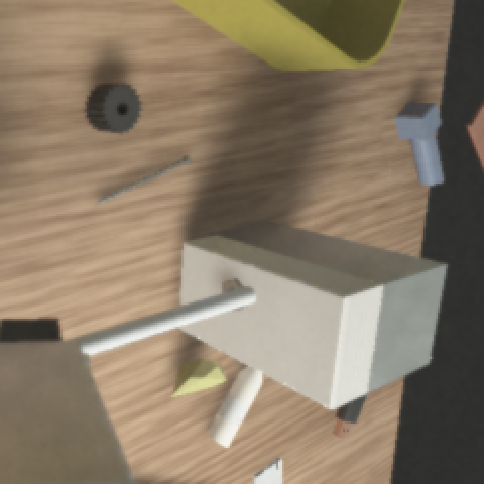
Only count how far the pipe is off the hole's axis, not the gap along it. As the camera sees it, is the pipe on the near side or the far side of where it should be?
the near side
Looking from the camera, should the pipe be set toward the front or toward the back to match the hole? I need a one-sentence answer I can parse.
It should be set toward the back.
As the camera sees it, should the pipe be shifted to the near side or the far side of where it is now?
the far side
